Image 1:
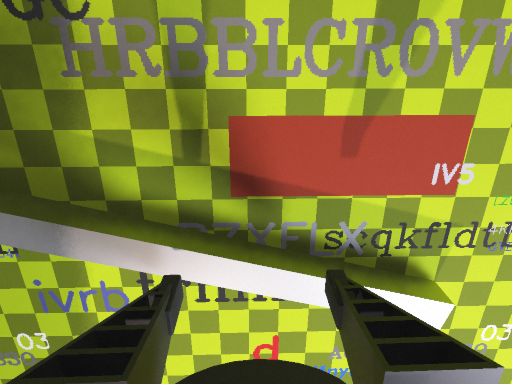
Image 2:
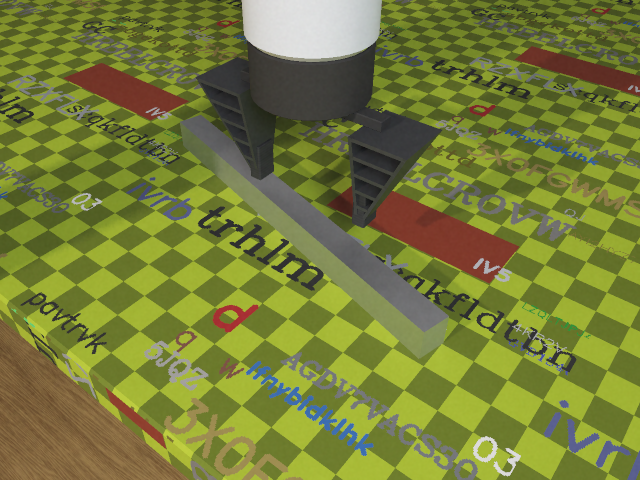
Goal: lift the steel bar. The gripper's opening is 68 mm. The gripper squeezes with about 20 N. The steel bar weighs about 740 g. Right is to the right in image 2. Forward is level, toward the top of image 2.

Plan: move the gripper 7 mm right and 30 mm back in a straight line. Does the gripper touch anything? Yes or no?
No
